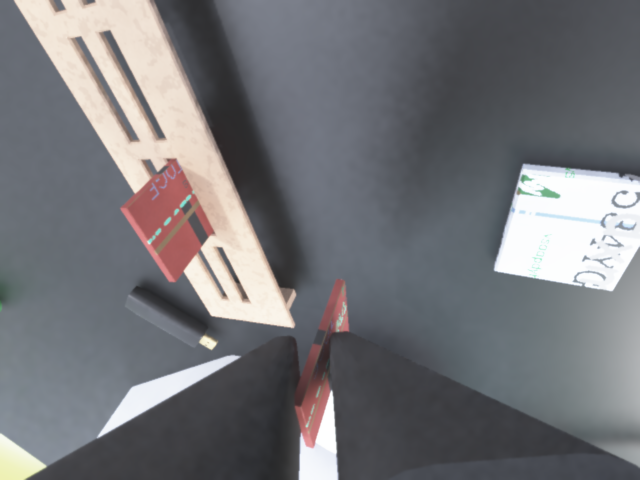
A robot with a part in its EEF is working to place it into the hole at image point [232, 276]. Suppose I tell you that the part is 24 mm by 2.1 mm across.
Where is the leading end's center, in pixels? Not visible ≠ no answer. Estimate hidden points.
[343, 307]
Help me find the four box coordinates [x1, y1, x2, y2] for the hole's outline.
[212, 247, 250, 303]
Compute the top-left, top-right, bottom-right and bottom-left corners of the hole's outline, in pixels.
[212, 247], [221, 247], [250, 303], [241, 302]
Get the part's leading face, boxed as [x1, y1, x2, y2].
[336, 278, 349, 333]
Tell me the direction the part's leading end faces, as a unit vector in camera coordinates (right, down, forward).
[0.30, -0.70, 0.64]
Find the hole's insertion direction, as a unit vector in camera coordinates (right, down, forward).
[0.32, -0.67, 0.67]
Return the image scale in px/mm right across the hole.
3.2
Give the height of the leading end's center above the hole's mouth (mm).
8 mm
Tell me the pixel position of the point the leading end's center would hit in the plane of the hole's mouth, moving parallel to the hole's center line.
[352, 283]
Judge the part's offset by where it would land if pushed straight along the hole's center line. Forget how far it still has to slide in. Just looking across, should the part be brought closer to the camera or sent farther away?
farther away
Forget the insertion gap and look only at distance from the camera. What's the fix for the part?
Move it away from the camera.
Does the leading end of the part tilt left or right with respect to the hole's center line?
Left
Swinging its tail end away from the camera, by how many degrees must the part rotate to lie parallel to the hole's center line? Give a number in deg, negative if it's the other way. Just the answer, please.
-2
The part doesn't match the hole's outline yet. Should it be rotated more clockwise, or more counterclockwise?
It should be rotated more counterclockwise.
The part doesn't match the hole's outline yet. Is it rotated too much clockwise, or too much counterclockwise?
It's rotated too much clockwise.
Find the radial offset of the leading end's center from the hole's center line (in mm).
40 mm
